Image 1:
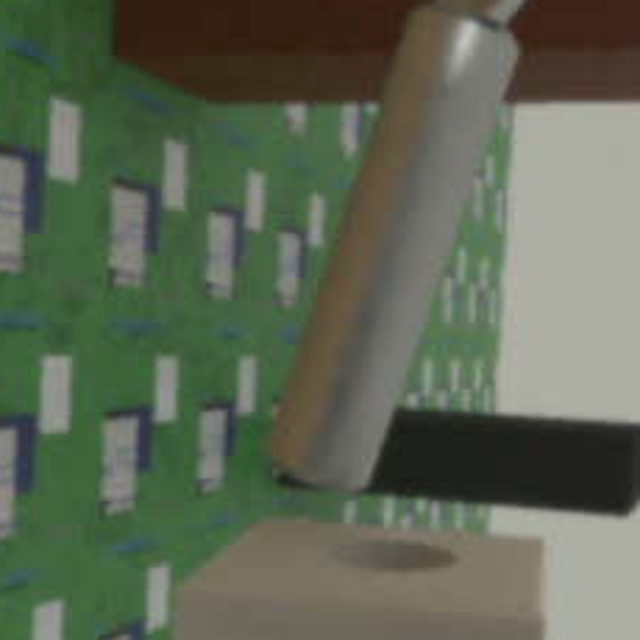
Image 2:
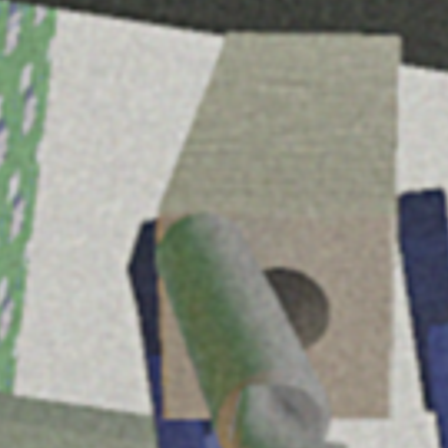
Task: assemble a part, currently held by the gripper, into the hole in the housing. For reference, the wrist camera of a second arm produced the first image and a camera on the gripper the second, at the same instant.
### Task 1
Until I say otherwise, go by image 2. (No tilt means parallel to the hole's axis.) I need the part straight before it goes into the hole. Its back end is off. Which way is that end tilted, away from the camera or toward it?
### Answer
Toward the camera.
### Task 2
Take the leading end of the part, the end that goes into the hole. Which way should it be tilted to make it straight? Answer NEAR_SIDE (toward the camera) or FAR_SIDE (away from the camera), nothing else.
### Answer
NEAR_SIDE
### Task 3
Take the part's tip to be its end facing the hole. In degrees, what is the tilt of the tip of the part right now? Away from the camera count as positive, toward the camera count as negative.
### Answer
+7°
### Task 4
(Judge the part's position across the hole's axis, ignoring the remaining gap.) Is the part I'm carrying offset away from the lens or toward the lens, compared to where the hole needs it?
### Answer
It's offset toward the lens.
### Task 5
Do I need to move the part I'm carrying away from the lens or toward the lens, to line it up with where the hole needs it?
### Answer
I need to move it away from the lens.
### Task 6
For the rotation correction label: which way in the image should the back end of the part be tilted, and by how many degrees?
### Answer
Left, 15°
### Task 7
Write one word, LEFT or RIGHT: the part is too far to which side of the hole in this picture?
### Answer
LEFT
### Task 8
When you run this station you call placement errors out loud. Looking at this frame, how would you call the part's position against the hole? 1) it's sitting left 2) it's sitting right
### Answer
1
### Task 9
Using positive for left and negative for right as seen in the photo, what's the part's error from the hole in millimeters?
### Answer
+9.1 mm
